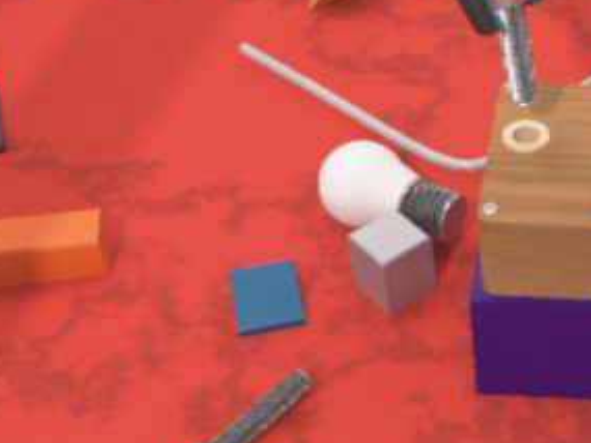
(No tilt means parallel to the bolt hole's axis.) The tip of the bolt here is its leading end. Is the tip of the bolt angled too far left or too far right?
Too far right
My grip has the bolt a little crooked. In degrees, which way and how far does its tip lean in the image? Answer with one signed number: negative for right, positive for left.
-5°
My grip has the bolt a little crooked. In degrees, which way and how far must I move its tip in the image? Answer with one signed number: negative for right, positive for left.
5°
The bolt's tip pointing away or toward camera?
away
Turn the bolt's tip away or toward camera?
toward
